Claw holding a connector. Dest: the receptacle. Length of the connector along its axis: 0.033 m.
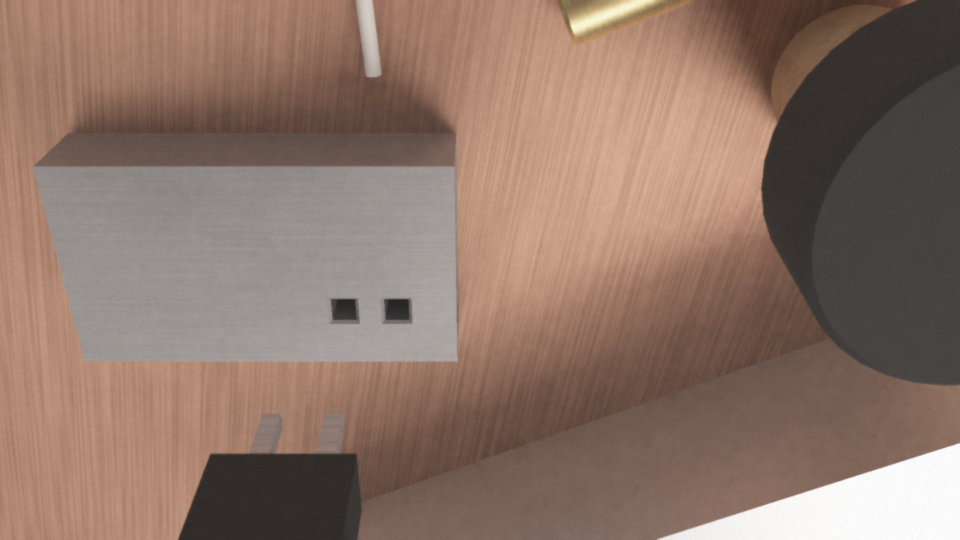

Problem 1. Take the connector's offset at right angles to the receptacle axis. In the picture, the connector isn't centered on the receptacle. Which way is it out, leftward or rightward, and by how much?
Leftward, 5.6 mm

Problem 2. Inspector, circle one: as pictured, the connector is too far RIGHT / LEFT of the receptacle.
Left

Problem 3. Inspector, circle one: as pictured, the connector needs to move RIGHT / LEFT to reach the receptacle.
Right

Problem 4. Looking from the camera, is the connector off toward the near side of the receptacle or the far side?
Far side

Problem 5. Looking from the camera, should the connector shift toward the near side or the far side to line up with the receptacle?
Near side

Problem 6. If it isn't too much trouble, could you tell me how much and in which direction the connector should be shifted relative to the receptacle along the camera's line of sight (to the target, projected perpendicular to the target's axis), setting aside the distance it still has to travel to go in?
3.2 mm toward the camera
